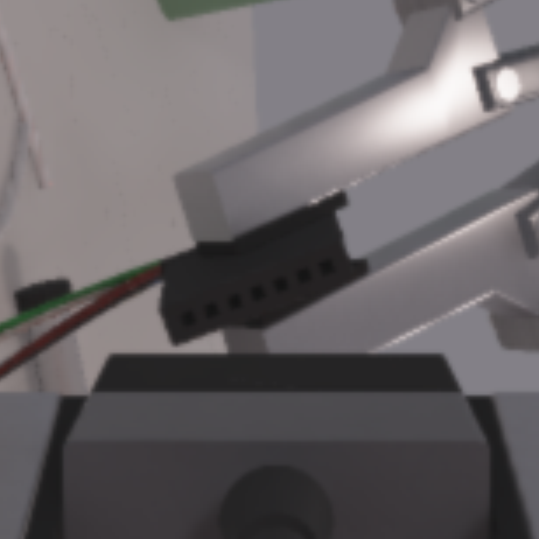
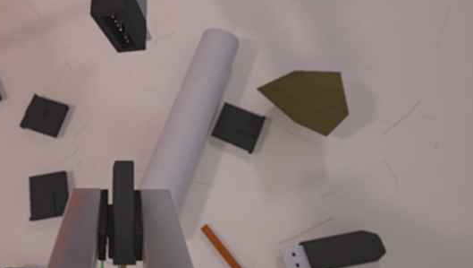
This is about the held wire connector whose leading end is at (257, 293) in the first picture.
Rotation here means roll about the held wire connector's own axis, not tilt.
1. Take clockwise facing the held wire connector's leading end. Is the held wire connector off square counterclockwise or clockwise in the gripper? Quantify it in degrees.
Counterclockwise, 3°
